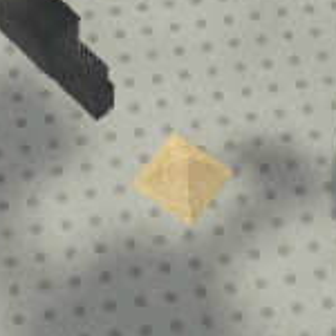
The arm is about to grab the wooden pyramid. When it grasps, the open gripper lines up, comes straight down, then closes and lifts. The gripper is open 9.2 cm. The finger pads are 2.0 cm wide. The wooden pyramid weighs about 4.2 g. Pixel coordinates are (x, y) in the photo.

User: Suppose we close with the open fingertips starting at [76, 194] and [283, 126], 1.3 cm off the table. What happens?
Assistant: It slips out of the fingers as they lift.
